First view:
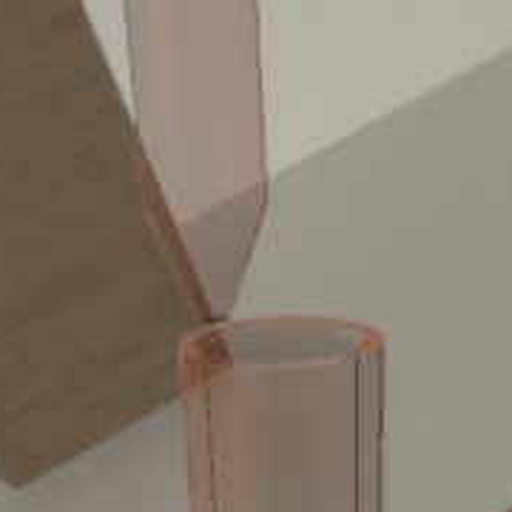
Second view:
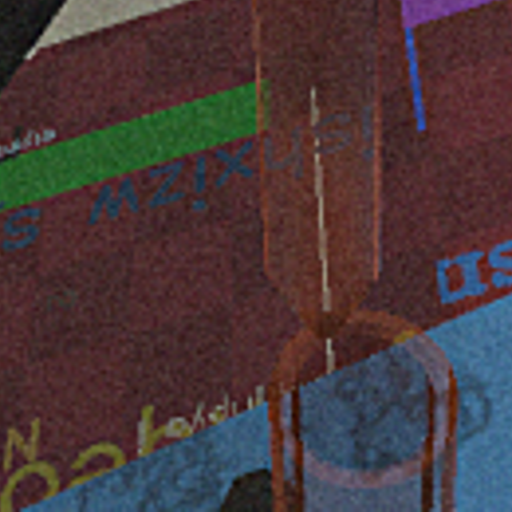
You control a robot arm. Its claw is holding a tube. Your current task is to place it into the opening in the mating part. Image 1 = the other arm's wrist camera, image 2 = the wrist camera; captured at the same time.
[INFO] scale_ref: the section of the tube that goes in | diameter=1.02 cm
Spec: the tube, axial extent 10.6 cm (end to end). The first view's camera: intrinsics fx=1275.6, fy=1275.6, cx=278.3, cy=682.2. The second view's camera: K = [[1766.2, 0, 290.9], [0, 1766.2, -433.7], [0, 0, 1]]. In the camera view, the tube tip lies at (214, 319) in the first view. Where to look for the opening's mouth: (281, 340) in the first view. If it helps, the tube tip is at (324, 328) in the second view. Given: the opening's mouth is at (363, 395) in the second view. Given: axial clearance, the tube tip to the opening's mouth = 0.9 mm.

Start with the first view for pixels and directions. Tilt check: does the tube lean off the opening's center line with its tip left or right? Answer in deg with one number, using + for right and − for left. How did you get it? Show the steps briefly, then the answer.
Tip at (214, 319)
20 mm back along its center line: (194, 56)
If it were straight, that would be at (199, 56)
The difference has a component of 5.3 px left
At about 12.94 px/mm, that's 5.3 / 12.94 = 0.4 mm
Its tail end leans asin(0.4 / 20) = 1° that way, so its tip points right
Answer: 1
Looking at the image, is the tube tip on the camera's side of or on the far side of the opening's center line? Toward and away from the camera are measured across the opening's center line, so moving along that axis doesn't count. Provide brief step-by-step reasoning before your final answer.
The first view: tip at (214, 319), opening at (281, 340)
The second view: tip at (324, 328), opening at (363, 395)
Let g be the gap along the axis, d the offset away from the first view's camera, and s the offset to the right in the first view
s ≈ -5.5 mm
In the first view it looks 1.8 mm out along the axis: 0.97 g + 0.24 d + 0.01 s = 1.8
In the second view it looks 5.5 mm out along the axis: 0.53 g + 0.78 d - 0.33 s = 5.5
Solving: g = 0.9 mm, d = 4.1 mm
Answer: Far side
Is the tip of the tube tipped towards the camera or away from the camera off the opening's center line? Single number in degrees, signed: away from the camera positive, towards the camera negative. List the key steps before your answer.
If it were straight, the tube would be seen about 77° from end-on
It's seen about 80° from end-on
Its tail end leans 80 - 77 = 3° away from the camera, so its tip points towards the camera
Answer: -3
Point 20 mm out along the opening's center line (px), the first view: (273, 71)
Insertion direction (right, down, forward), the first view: [0.03, 0.88, 0.48]
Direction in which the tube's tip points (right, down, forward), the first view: [0.05, 0.90, 0.44]
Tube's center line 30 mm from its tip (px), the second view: (318, 91)
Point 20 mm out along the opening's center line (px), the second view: (362, 253)
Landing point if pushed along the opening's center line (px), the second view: (324, 334)
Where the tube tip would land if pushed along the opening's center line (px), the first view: (214, 331)
